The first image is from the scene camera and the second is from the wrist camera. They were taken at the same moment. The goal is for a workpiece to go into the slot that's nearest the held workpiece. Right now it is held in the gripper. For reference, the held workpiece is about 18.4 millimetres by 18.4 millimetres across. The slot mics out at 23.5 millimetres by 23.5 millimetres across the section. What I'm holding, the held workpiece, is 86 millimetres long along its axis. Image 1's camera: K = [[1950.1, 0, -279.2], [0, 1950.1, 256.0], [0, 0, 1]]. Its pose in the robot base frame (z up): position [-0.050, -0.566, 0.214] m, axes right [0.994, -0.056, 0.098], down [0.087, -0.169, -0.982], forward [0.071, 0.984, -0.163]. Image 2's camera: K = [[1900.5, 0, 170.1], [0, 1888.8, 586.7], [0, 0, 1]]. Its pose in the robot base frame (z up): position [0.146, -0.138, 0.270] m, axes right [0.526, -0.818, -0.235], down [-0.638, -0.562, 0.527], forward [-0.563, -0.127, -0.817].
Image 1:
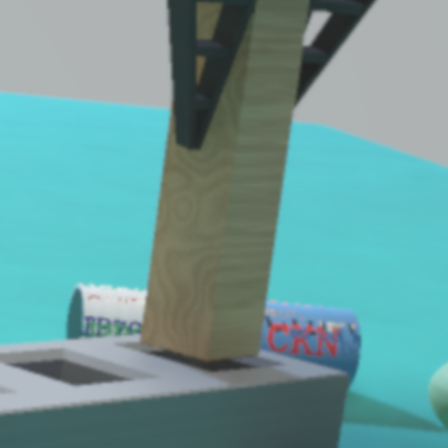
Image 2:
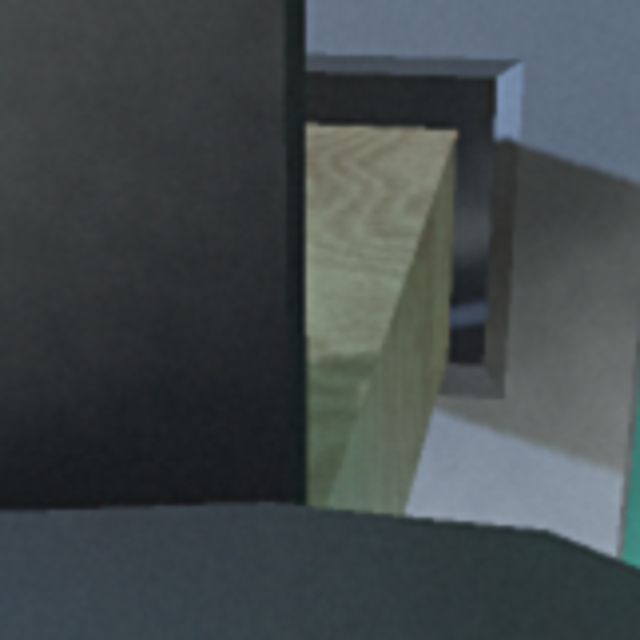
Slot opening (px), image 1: (199, 354)
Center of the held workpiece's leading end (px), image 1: (198, 349)
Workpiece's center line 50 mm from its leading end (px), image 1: (229, 124)
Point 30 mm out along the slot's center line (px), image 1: (218, 220)
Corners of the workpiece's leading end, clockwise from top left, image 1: (139, 342), (191, 338), (258, 356), (206, 361)
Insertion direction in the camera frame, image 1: [-0.10, 0.98, 0.16]
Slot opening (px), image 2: (334, 229)
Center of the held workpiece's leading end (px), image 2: (332, 240)
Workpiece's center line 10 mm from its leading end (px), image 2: (309, 292)
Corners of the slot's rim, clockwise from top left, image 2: (180, 75), (495, 85), (481, 376), (191, 357)
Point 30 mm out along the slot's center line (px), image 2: (257, 402)
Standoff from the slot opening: 1.0 mm
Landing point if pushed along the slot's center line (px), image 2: (334, 235)
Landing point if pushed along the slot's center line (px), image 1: (198, 354)
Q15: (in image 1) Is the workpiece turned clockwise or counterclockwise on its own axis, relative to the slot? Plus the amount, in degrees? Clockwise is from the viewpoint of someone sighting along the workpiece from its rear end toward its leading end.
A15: 0°
